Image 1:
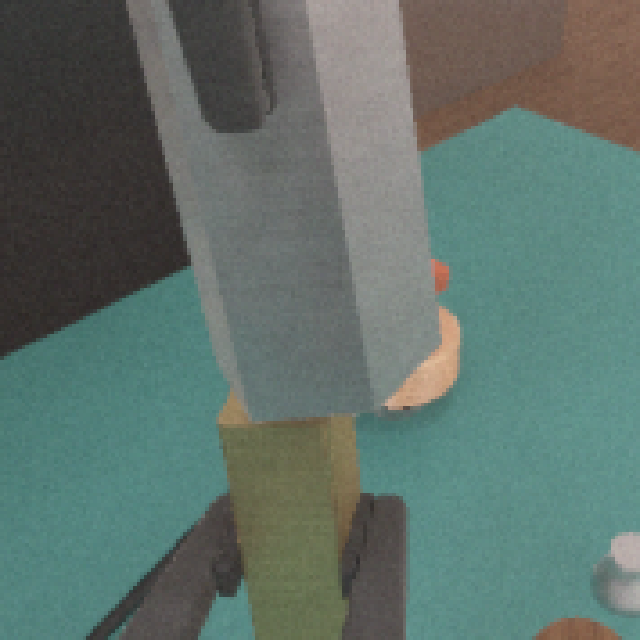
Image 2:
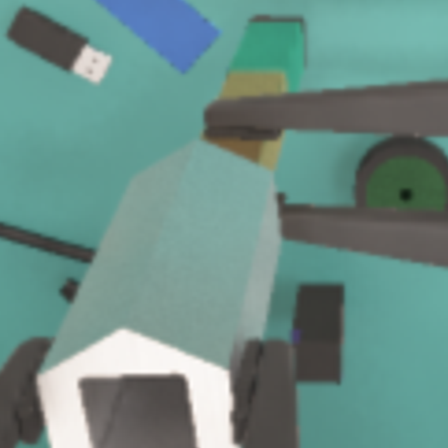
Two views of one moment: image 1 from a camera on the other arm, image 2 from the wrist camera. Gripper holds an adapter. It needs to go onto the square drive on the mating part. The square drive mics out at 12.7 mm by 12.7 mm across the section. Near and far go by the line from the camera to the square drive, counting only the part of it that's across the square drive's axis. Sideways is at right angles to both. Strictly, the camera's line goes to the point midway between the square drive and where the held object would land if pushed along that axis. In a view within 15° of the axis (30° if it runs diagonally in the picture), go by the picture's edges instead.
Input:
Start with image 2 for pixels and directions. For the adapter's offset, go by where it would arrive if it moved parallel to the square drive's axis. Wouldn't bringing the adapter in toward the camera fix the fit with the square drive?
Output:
No
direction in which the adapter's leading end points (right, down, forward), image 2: [0.01, -0.37, 0.93]
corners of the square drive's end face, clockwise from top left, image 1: (246, 356), (349, 357), (328, 426), (215, 425)
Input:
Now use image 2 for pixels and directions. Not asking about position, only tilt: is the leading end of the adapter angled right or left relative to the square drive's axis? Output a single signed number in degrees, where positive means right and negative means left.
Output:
-1
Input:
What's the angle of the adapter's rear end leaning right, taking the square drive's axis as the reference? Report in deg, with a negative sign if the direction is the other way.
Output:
1
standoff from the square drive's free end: 0.0053 m
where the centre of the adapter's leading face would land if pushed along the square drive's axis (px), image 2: (213, 193)
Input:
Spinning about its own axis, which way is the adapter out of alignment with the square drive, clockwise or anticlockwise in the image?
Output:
It's out anticlockwise.
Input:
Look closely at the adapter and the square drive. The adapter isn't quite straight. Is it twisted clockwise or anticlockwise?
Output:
anticlockwise
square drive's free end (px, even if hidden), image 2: (214, 224)
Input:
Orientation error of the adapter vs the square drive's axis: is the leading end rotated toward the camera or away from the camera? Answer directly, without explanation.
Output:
toward
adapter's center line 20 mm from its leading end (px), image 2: (183, 284)
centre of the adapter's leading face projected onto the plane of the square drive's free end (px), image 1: (333, 391)
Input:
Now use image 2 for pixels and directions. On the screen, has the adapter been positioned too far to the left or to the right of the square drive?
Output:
It has been positioned too far to the left.
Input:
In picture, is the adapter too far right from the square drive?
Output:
No
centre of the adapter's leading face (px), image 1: (329, 354)
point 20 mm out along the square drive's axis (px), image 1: (266, 242)
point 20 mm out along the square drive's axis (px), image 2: (190, 290)
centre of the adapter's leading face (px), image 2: (208, 208)
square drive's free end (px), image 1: (285, 389)
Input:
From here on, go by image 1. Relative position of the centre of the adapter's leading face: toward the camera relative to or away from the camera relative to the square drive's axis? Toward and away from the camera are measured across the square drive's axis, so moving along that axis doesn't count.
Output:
toward
